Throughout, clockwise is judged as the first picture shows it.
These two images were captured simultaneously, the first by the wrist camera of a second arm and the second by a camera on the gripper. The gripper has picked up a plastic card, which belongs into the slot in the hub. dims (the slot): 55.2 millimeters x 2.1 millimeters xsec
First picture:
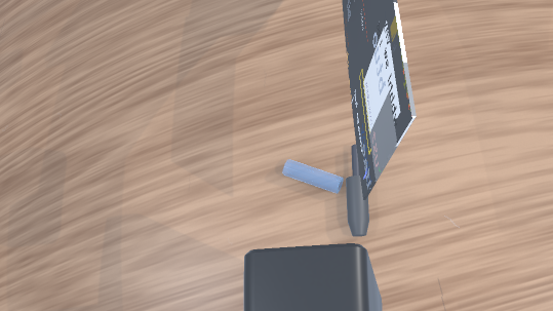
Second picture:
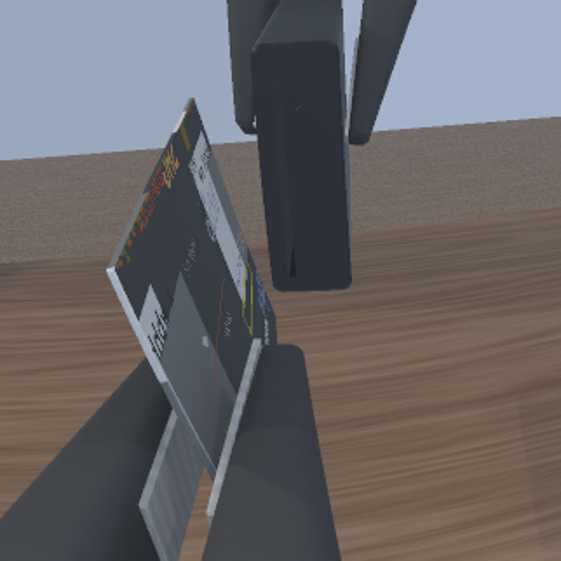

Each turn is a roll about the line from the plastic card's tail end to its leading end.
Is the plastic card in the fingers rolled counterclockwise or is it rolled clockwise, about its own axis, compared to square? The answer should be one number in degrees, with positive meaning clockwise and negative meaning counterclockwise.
+16
